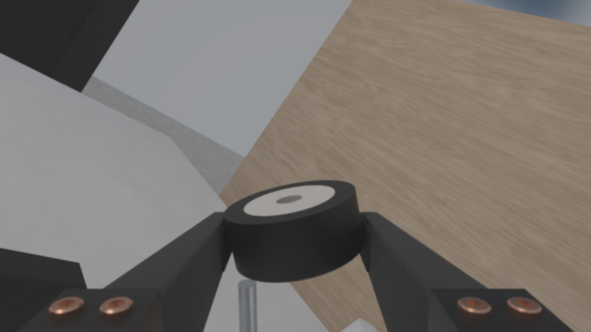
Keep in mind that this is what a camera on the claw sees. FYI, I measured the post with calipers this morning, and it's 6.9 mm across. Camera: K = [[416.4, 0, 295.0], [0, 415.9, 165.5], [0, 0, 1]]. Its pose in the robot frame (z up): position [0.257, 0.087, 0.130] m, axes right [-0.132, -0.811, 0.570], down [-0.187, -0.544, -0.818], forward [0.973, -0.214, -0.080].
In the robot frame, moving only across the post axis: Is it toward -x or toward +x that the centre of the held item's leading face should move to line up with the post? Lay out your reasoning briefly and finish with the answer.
Move to the right ≈ -19.4 mm, along [-0.07, -0.82, 0.57]
Move further from the camera ≈ 4.2 mm, along [1.00, -0.06, 0.04]
x: -19.4 × -0.07 + 4.2 × 1.0 = 5.6 mm
Answer: +x
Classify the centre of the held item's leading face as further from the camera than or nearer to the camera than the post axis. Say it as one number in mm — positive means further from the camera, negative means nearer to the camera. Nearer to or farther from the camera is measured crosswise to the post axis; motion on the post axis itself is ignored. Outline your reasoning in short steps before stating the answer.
Leading end at (300, 251), post at (247, 283)
Gap along the axis ≈ 13.8 mm
Pushed straight on, it lands at (300, 287)
Its miss has a component of 5.4 px nearer to the camera
Scale that way ≈ 1.28 px/mm
Offset = 5.4 / 1.28 = 4.2 mm
Answer: -4.2
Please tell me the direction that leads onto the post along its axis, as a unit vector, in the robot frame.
[0.00, -0.57, -0.82]
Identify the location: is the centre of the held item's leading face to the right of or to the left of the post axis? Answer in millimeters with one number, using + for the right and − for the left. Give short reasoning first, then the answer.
Leading end at (300, 251), post at (247, 283)
Gap along the axis ≈ 13.8 mm
Pushed straight on, it lands at (300, 287)
Its miss has a component of 52.8 px to the right
Scale that way ≈ 2.72 px/mm
Offset = 52.8 / 2.72 = 19.4 mm
Answer: +19.4
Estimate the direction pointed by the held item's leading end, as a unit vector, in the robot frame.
[-0.02, -0.72, -0.69]
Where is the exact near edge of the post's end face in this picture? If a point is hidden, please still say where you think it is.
(246, 287)
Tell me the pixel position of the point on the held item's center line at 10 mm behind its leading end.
(294, 225)
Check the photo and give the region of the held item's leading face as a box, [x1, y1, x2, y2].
[236, 227, 364, 284]
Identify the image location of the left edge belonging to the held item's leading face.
(236, 265)
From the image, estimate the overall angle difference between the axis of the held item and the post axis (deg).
11 degrees
